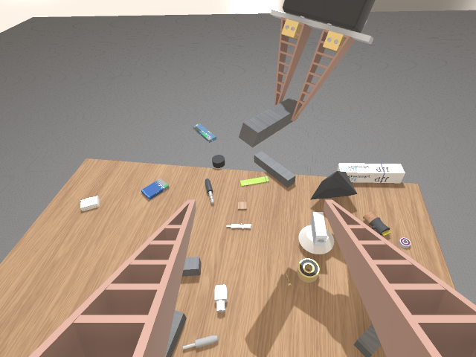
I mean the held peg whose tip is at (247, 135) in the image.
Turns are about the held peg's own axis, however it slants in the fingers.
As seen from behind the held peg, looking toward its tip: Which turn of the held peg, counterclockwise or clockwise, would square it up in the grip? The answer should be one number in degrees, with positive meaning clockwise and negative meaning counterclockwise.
10
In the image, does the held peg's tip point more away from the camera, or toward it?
toward
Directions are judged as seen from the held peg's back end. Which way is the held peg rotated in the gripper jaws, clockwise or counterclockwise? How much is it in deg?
counterclockwise, 10 deg
